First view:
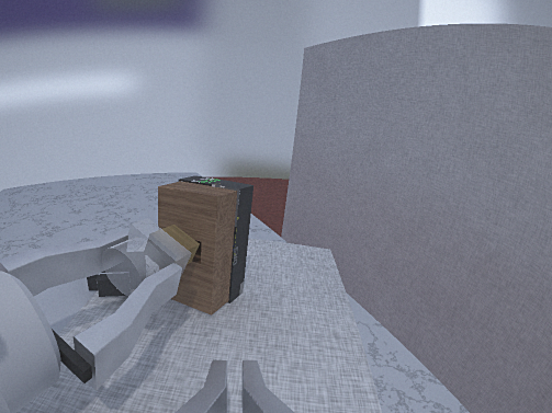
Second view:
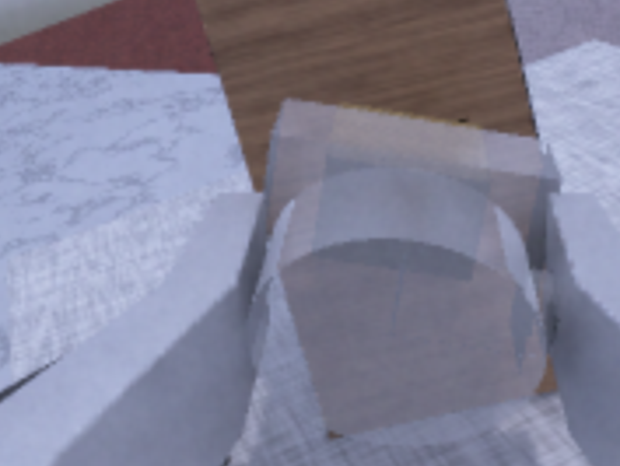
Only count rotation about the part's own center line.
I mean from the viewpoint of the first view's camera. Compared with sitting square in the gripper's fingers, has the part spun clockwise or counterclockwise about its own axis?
Clockwise
